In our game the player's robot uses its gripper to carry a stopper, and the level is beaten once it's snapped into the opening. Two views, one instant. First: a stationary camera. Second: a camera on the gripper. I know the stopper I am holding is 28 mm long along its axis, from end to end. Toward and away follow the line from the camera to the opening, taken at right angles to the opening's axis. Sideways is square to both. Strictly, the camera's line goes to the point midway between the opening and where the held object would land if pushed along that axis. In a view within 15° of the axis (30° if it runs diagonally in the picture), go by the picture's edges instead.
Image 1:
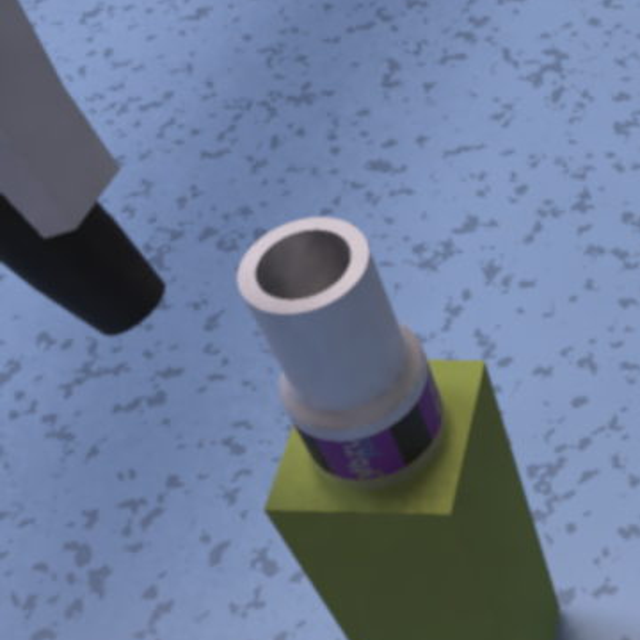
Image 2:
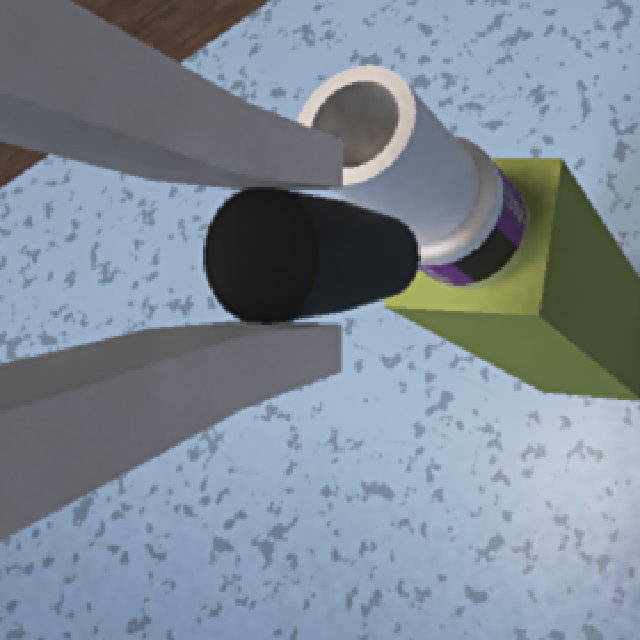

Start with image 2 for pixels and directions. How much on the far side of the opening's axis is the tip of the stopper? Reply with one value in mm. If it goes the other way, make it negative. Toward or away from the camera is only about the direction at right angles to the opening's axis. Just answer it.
-24.6

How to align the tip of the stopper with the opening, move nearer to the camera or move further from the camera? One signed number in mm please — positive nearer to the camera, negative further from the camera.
-24.6

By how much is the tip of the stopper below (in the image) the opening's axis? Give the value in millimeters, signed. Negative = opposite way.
14.1

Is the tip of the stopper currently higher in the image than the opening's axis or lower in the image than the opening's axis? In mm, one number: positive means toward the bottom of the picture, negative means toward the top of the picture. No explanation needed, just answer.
14.1
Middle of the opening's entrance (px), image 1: (303, 263)
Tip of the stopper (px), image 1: (132, 306)
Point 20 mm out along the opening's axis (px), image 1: (267, 183)
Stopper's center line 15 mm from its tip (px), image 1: (68, 247)
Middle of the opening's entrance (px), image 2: (354, 123)
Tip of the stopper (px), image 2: (383, 256)
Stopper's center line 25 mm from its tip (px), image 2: (275, 255)
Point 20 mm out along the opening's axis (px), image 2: (285, 61)
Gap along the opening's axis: 3.4 mm
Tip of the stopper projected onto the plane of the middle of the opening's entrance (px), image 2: (393, 263)
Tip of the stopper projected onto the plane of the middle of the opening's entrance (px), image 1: (140, 318)
